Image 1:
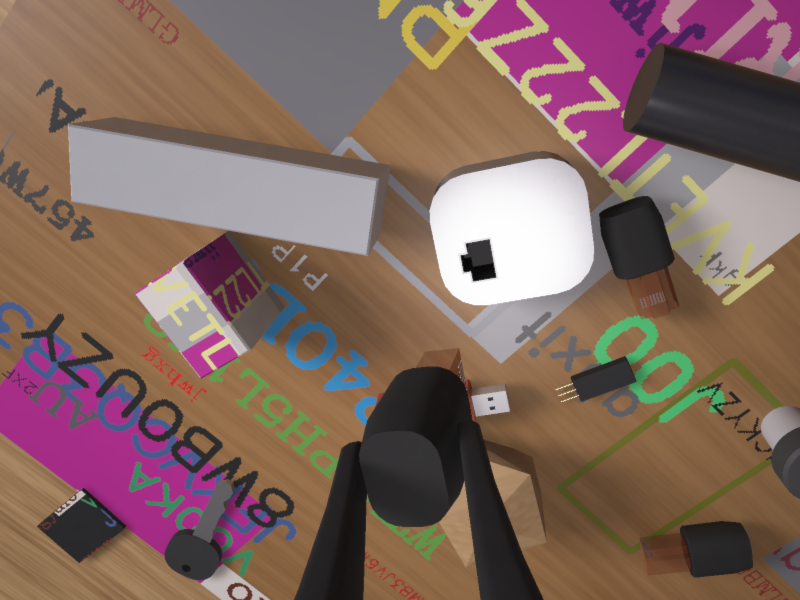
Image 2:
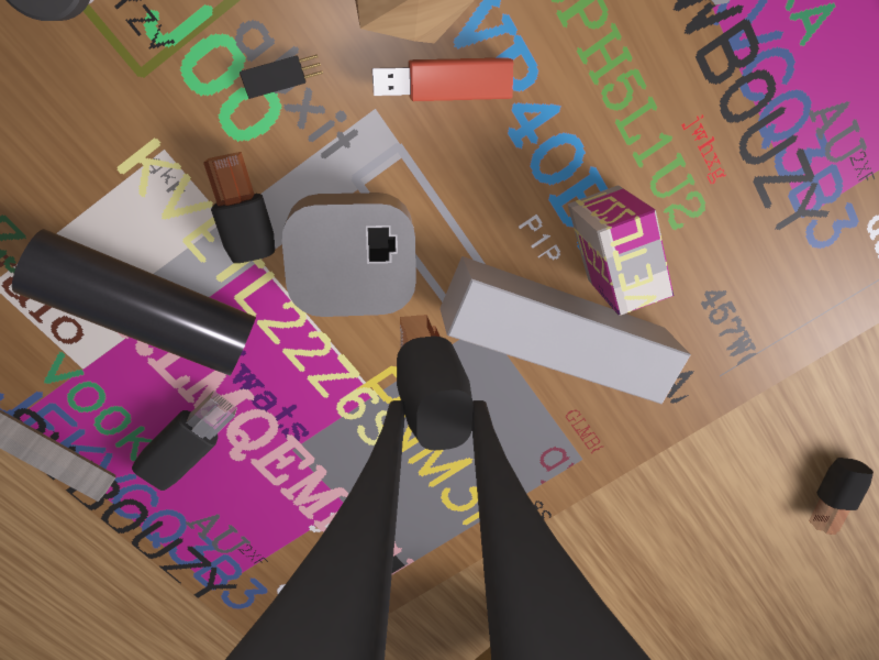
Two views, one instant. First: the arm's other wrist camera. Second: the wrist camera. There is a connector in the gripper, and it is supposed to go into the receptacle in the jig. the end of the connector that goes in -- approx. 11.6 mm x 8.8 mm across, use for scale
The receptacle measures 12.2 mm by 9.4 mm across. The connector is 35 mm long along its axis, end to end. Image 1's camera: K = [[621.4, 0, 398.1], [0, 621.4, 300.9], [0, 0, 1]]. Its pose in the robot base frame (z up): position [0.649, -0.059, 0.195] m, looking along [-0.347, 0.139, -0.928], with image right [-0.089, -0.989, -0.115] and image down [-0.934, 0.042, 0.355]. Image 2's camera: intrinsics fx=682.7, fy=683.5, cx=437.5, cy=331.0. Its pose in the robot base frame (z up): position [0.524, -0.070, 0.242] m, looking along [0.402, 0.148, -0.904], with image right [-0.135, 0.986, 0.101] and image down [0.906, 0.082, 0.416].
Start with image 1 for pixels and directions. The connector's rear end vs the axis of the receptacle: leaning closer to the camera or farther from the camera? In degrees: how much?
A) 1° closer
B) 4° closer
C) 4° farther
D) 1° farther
B
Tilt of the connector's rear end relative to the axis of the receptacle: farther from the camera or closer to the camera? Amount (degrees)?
closer, 4°
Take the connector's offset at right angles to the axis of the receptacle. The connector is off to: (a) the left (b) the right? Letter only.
a
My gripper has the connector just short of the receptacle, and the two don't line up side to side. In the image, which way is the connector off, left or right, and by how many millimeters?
Left, 7 mm
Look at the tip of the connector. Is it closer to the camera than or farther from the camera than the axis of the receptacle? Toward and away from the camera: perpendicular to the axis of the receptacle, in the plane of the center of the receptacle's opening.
farther
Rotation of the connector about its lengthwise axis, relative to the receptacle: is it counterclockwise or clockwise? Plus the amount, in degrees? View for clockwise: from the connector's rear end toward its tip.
0°
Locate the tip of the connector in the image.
(447, 377)
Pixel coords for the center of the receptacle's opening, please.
(481, 260)
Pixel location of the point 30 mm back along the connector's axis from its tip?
(411, 461)
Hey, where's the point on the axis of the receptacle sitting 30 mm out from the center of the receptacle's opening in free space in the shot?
(482, 295)
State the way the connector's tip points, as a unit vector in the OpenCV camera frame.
[0.25, -0.29, 0.93]
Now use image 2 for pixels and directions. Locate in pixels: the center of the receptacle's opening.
(378, 244)
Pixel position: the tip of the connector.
(413, 335)
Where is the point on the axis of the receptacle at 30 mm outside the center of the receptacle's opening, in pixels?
(381, 274)
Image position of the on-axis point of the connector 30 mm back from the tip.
(439, 406)
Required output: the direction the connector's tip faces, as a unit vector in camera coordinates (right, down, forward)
[-0.22, -0.49, 0.85]
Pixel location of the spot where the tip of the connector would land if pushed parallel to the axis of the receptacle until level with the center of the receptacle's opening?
(398, 245)
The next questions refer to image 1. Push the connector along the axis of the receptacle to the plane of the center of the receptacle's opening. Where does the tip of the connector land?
(458, 262)
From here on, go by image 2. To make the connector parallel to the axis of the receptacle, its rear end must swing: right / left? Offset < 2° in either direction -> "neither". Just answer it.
left
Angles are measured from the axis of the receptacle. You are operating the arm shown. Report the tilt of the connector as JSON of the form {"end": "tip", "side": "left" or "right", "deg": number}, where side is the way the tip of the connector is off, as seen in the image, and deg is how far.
{"end": "tip", "side": "left", "deg": 6}
